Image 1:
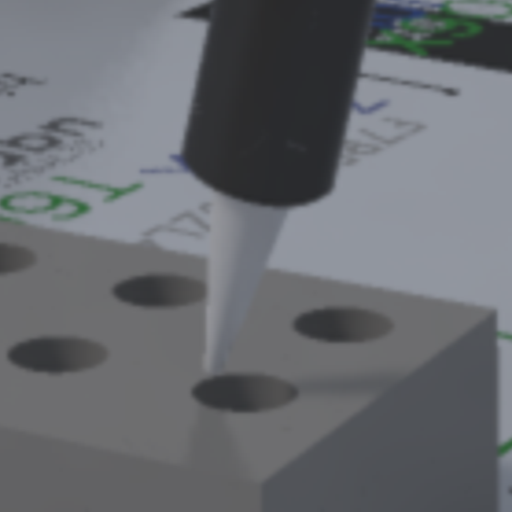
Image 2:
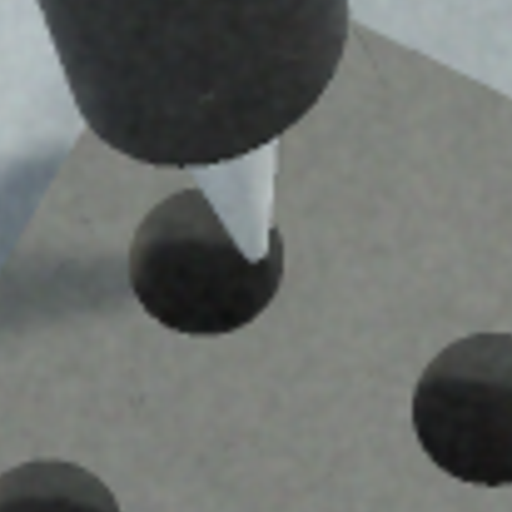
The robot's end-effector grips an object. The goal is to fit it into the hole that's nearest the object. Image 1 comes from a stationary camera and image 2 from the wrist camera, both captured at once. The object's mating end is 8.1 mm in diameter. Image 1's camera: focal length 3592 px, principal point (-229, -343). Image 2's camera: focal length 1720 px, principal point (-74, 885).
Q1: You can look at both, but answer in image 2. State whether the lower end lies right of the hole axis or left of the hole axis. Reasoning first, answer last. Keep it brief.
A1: Lower end at (255, 248), hole at (206, 261)
Gap along the axis ≈ 2.1 mm
Pushed straight in, it lands at (251, 263)
Its miss has a component of 45.5 px right
Scale that way ≈ 15.62 px/mm
Offset = 45.5 / 15.62 = 2.9 mm
So: right
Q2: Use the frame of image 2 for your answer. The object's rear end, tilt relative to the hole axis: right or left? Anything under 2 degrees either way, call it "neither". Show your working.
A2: Lower end at (255, 248)
20 mm back along its center line: (208, 50)
If it were straight, that would be at (293, 74)
The difference has a component of 88.1 px left
At about 19.39 px/mm, that's 88.1 / 19.39 = 4.5 mm
Its rear end leans asin(4.5 / 20) = 13° that way, so its lower end points right
So: left
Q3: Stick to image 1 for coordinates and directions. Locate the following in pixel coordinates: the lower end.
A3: (213, 370)
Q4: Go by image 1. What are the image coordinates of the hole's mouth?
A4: (244, 392)
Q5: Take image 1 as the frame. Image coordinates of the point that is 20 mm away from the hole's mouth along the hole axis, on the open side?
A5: (240, 189)
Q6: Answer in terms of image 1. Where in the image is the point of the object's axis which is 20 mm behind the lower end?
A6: (255, 178)
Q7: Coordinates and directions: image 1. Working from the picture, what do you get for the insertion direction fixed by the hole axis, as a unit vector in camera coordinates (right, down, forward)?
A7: [0.04, 0.98, 0.17]
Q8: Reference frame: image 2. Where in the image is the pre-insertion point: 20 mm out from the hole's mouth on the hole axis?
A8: (232, 94)
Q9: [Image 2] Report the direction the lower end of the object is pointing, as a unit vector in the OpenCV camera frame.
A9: [0.30, 0.17, 0.94]
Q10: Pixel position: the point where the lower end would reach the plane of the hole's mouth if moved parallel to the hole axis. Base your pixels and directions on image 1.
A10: (213, 391)
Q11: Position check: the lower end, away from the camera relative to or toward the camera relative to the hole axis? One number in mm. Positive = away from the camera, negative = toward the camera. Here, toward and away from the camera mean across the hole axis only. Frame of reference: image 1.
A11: 0.2
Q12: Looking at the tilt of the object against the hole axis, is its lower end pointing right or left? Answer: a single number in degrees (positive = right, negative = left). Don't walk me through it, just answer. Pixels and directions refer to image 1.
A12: -12
